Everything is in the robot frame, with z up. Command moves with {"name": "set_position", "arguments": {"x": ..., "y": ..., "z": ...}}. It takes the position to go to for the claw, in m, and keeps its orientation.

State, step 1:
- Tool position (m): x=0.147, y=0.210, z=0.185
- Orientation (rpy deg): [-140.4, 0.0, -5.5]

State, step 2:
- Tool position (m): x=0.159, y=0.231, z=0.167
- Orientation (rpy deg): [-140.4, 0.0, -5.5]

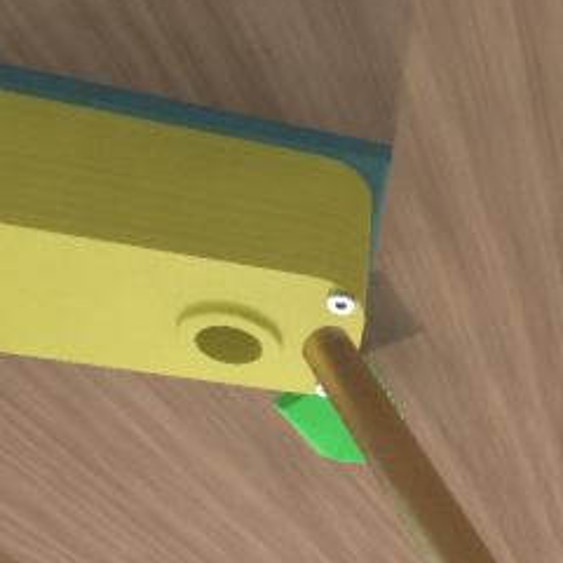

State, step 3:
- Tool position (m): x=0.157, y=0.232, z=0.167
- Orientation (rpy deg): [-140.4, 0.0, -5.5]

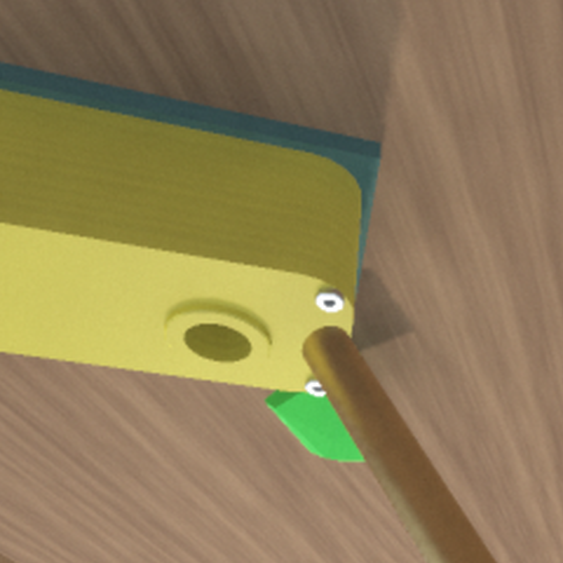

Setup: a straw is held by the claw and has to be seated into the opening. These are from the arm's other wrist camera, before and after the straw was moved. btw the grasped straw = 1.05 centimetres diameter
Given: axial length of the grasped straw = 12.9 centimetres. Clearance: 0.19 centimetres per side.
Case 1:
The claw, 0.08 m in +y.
{"name": "set_position", "arguments": {"x": 0.157, "y": 0.312, "z": 0.167}}
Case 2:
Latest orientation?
[-140.4, 0.0, -5.5]
